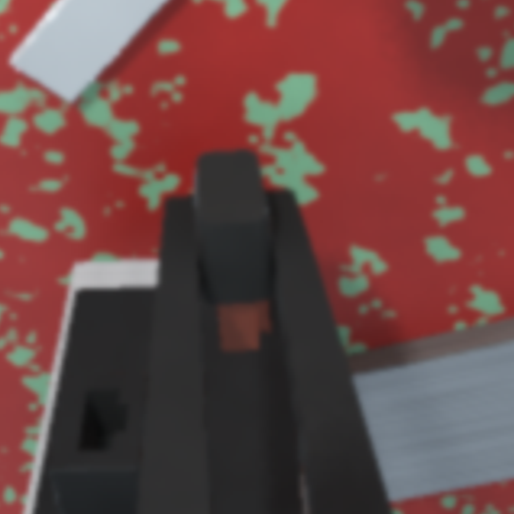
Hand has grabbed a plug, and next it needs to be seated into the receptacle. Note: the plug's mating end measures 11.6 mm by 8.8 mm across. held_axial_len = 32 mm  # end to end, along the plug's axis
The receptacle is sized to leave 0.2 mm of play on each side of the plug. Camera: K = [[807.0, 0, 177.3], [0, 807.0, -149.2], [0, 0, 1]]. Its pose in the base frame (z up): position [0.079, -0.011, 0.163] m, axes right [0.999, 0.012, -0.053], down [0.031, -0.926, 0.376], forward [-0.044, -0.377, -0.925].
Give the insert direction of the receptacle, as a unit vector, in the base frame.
[0.13, -0.99, 0.00]
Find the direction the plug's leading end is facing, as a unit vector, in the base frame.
[0.08, -1.00, 0.00]
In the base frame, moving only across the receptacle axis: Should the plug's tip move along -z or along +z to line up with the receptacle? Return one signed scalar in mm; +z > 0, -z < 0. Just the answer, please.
-1.5
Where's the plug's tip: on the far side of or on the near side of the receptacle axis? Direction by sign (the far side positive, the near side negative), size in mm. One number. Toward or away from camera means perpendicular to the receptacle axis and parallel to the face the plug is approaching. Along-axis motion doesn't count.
-8.6
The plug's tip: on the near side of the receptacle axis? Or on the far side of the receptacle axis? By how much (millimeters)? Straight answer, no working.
8.6 mm to the near side
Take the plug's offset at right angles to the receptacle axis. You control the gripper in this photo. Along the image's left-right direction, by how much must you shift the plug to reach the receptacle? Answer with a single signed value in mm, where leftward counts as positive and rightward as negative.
+28.9 mm
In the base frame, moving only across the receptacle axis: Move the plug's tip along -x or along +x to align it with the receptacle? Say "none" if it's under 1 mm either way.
-x
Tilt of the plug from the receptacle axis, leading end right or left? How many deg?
3° left
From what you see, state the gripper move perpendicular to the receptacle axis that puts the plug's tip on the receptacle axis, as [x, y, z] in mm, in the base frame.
[-29.8, -3.9, -1.5]
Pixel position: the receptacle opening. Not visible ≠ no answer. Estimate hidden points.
(99, 418)
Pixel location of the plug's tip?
(237, 320)
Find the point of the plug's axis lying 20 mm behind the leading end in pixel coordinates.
(233, 238)
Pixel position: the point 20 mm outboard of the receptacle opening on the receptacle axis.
(83, 348)
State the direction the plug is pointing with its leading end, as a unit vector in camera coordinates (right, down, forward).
[0.07, 0.93, 0.37]
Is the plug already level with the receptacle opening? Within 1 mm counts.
no
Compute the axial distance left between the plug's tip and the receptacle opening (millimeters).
27.9
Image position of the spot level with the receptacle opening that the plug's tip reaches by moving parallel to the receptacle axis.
(250, 422)
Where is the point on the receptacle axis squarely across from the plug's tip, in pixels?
(76, 319)
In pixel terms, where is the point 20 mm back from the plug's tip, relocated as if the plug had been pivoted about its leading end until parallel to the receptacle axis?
(226, 238)
